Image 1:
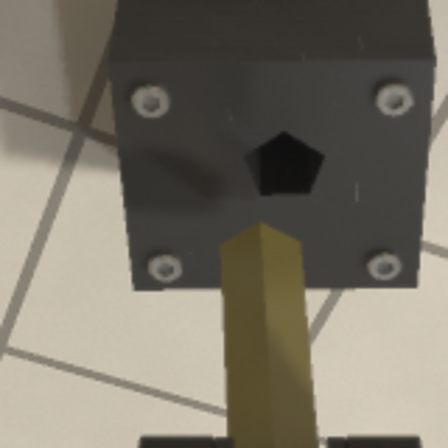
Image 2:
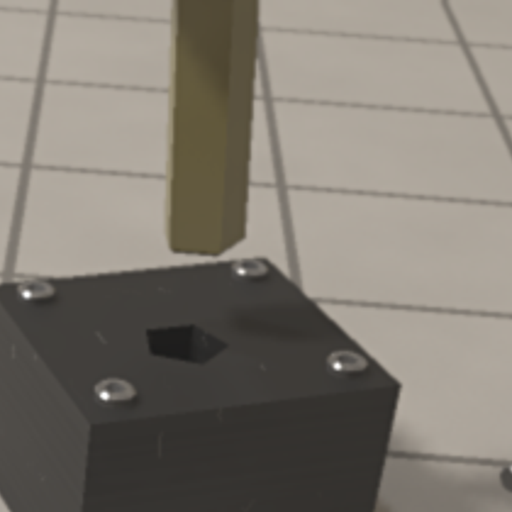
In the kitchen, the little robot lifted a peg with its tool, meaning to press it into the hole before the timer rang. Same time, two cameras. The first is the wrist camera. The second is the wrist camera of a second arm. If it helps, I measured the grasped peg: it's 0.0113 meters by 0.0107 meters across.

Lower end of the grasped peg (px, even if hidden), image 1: (260, 249)
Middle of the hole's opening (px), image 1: (284, 167)
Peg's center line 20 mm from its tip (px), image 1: (266, 354)
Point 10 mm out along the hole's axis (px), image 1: (284, 209)
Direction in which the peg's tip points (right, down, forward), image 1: [-0.05, -0.78, 0.63]
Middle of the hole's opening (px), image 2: (184, 343)
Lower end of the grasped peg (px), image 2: (201, 244)
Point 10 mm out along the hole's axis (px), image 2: (193, 276)
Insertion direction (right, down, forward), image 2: [-0.05, 0.81, 0.58]
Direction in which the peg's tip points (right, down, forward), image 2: [0.03, 0.85, 0.53]
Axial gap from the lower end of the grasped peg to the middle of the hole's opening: 12 mm
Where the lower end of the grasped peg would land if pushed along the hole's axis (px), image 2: (191, 322)
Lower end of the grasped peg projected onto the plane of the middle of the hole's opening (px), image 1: (260, 198)

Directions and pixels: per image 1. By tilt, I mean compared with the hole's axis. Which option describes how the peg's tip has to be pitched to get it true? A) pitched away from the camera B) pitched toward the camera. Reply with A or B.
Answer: A

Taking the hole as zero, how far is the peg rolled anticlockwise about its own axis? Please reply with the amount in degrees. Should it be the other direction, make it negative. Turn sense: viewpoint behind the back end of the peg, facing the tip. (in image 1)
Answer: 0

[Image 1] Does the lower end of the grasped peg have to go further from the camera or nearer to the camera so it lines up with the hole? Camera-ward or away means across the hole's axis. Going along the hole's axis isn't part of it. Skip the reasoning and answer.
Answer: Nearer

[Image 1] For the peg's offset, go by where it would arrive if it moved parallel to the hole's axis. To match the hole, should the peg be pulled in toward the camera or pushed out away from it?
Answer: Pulled in

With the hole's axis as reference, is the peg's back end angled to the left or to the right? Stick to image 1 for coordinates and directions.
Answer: Right

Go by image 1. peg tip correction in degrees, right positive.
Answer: 3

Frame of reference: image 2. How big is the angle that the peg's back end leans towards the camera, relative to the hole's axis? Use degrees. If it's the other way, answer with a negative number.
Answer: -3

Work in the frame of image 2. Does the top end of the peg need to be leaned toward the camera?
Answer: Yes

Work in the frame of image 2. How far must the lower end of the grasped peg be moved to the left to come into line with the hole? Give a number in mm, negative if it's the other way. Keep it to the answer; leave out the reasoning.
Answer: 1

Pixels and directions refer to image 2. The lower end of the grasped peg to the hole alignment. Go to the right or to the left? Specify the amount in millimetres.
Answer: 1 mm left
